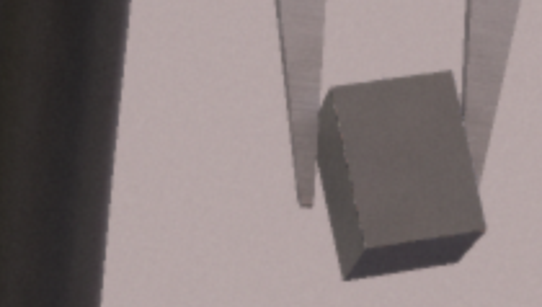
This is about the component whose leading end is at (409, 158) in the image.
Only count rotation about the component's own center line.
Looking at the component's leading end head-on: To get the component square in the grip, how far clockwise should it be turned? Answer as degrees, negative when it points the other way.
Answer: 15.2
